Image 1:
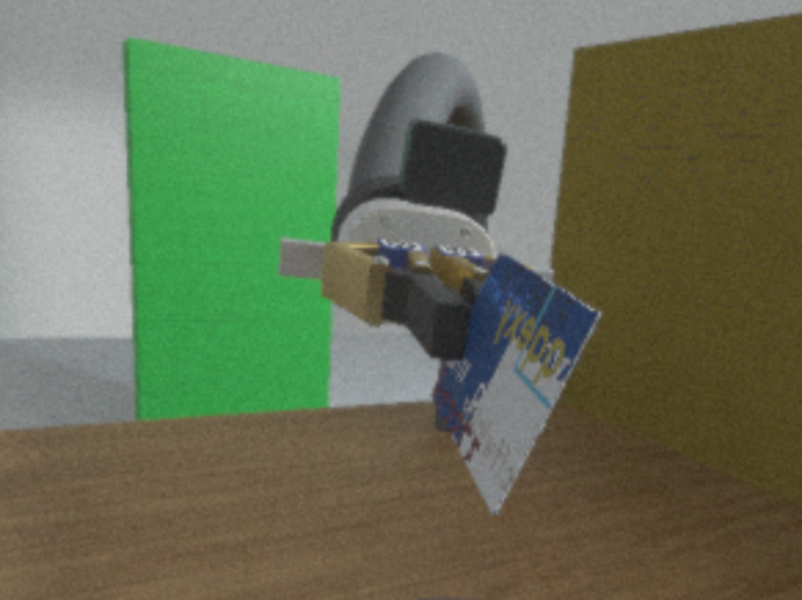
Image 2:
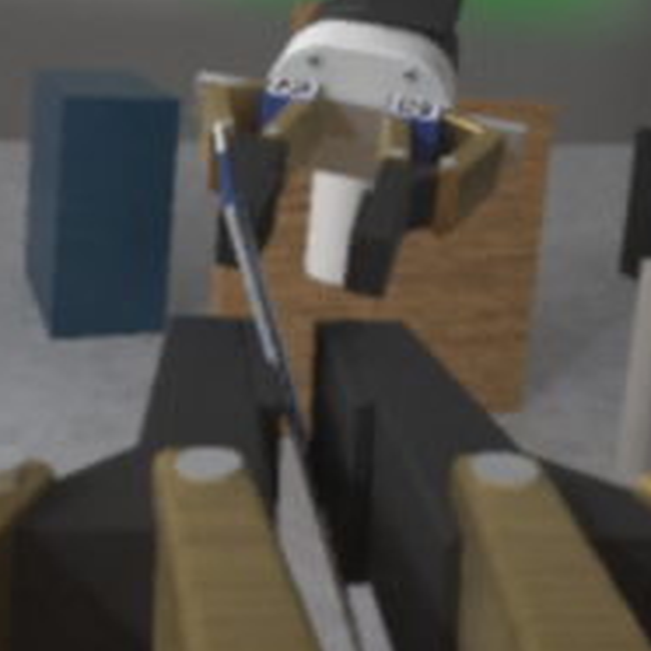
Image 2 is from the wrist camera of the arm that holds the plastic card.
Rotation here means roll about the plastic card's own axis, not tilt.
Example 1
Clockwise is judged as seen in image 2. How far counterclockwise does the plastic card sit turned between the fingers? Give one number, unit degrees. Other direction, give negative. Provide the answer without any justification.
18.3
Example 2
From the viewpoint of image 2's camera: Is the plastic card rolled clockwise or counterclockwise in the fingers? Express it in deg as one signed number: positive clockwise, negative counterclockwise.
-18.3
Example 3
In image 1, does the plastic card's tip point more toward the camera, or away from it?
toward
